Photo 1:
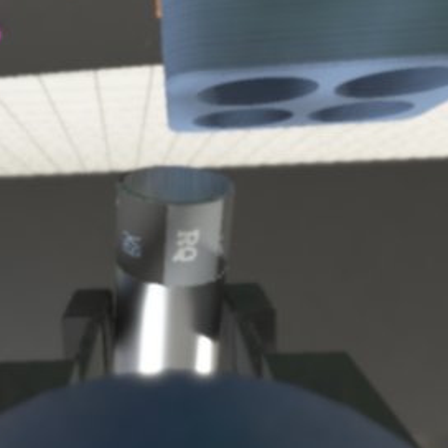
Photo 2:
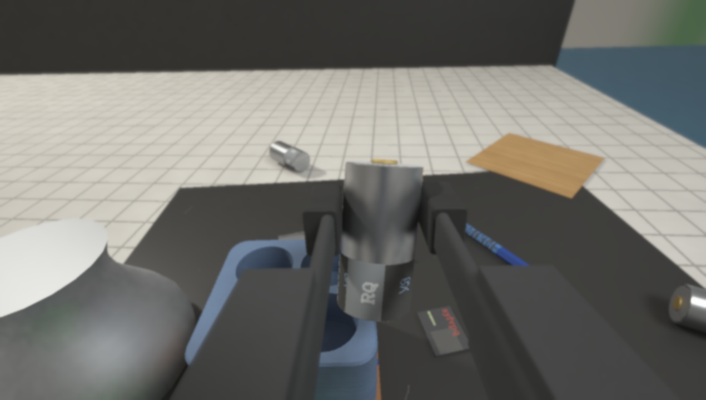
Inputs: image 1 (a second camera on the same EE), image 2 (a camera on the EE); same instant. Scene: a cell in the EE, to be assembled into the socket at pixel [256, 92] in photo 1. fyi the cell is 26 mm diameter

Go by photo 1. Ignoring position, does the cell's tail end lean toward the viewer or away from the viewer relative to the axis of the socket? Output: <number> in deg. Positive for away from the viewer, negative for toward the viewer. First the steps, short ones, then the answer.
If it were straight, the cell would be seen about 85° from end-on
It's seen about 110° from end-on
Its tail end leans 110 - 85 = 25° away from the viewer, so its leading end points toward the viewer
=> 25

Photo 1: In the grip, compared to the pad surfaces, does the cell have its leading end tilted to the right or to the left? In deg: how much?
Right, 5 degrees

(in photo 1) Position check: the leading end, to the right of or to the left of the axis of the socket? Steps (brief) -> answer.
Leading end at (175, 182), socket at (256, 92)
Gap along the axis ≈ 20.8 mm
Pushed straight in, it lands at (171, 89)
Its miss has a component of 84.5 px to the left
Scale that way ≈ 4.41 px/mm
Offset = 84.5 / 4.41 = 19.2 mm
=> Left

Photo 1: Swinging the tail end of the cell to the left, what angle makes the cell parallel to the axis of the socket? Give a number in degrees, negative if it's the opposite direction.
-7

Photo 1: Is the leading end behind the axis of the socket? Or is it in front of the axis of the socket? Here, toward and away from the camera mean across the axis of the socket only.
In front

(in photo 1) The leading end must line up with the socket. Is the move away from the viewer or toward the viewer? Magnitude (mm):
Away, 9.9 mm

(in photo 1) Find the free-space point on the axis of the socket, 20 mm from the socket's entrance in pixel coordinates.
(260, 177)

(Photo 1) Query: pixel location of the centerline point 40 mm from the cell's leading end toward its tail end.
(166, 334)

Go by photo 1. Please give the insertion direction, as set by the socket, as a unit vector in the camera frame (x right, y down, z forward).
[-0.04, -1.00, 0.03]

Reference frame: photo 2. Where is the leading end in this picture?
(373, 303)

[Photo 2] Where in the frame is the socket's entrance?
(324, 319)

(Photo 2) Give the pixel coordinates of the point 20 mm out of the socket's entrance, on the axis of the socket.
(320, 287)

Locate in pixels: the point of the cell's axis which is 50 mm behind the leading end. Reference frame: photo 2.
(384, 163)

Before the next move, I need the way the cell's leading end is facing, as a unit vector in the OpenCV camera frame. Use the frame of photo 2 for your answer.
[-0.06, 0.99, 0.16]

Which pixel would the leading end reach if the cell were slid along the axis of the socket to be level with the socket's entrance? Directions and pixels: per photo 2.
(373, 337)

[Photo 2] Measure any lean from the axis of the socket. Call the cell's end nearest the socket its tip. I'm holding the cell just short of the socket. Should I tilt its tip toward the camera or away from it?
Away from the camera.

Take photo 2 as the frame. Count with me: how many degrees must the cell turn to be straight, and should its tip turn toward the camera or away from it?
25 degrees, away from the camera.
